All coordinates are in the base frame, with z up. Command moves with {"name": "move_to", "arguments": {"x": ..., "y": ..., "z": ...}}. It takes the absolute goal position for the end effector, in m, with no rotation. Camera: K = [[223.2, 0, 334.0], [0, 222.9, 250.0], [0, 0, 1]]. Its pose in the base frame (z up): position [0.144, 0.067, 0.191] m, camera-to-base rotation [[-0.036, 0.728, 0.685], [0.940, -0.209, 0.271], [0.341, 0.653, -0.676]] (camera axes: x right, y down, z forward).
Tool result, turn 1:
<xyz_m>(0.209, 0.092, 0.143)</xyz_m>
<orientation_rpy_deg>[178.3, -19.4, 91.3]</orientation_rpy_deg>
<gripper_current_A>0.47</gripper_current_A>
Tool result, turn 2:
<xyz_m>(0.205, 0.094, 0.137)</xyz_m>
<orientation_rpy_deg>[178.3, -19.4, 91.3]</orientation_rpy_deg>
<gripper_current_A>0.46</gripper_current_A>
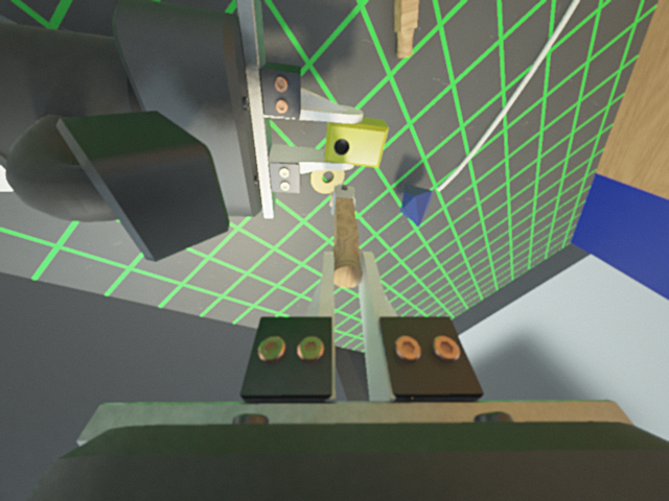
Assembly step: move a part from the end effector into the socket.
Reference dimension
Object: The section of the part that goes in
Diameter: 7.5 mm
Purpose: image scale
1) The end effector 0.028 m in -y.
{"name": "move_to", "arguments": {"x": 0.205, "y": 0.066, "z": 0.137}}
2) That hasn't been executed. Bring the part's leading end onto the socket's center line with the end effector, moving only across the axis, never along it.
{"name": "move_to", "arguments": {"x": 0.184, "y": 0.093, "z": 0.137}}
